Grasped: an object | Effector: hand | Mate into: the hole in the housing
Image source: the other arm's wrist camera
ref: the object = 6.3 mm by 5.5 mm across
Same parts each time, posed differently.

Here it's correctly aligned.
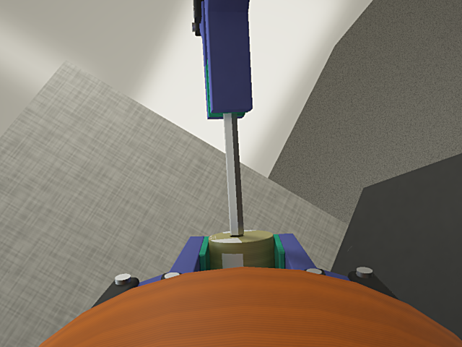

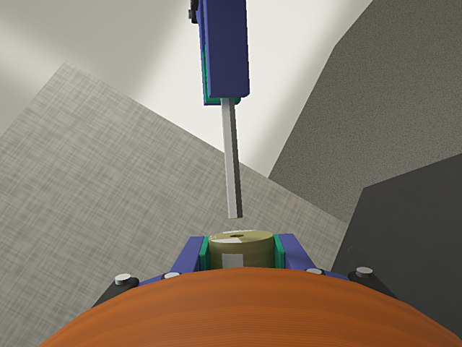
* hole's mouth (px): (237, 235)
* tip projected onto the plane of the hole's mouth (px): (236, 237)

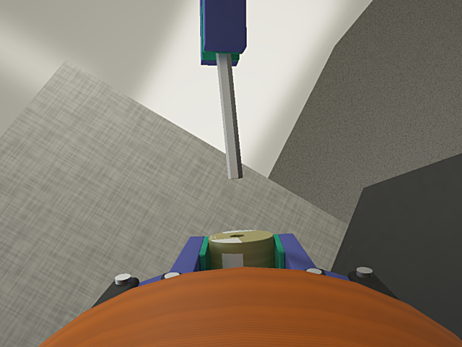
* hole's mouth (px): (237, 235)
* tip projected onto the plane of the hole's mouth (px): (239, 236)

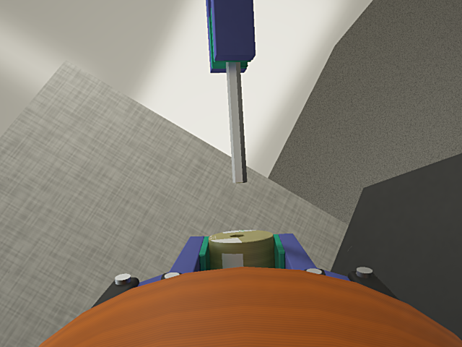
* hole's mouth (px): (237, 235)
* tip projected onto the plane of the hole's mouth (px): (243, 234)

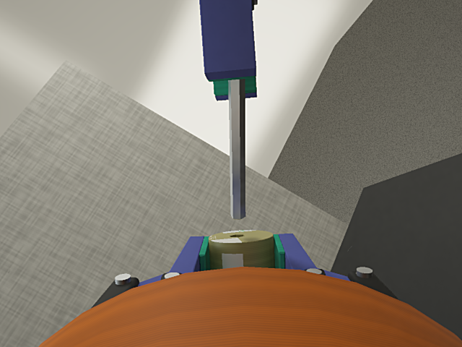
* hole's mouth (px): (237, 235)
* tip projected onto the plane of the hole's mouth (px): (239, 237)

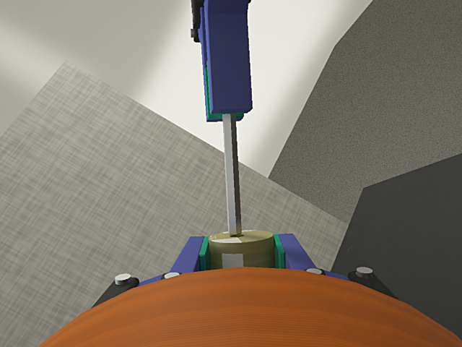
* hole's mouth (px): (237, 235)
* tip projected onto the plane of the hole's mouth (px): (235, 234)
